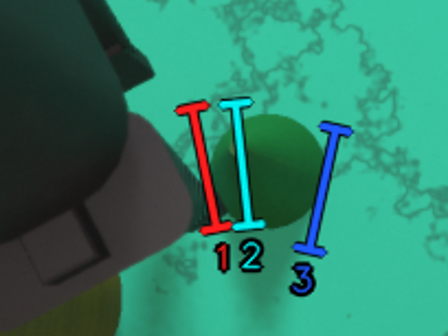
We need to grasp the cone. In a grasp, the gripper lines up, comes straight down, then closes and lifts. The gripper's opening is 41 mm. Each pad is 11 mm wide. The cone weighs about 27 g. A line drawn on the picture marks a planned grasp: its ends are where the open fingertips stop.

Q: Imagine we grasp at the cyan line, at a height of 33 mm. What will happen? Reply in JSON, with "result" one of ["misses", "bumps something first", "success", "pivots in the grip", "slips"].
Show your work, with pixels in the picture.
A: Open fingertips: [235, 103] and [248, 225]
Way in: clear.
The fingers overlap it by 21 mm from their tips.
Width at the pads: 19 mm
Once gripped, the pads press on it about 20° from head-on.
Weight: about 27 g
Center of mass: [260, 165], 3 mm horizontally from the middle of where it's gripped
The pads can hold that.
Answer: {"result": "success"}
